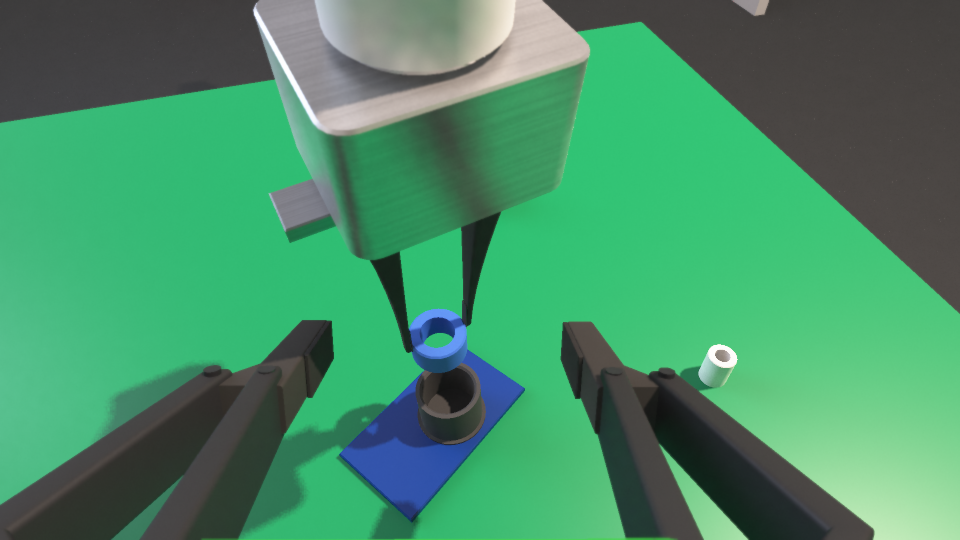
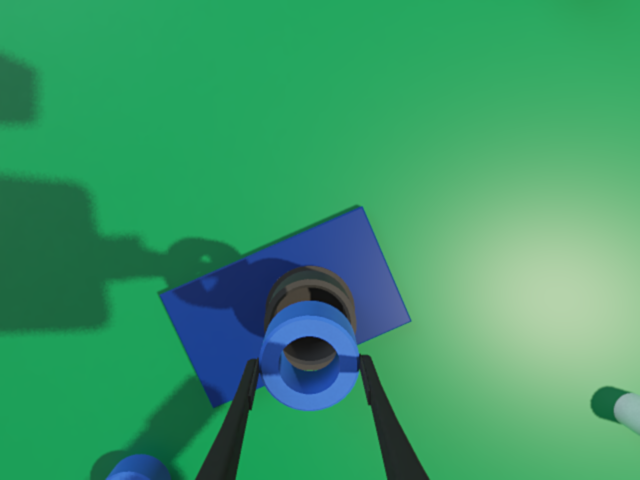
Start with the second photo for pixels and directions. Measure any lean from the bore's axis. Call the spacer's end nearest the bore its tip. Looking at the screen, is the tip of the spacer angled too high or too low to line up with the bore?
Too high

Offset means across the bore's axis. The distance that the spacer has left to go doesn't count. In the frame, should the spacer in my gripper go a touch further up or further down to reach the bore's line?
down
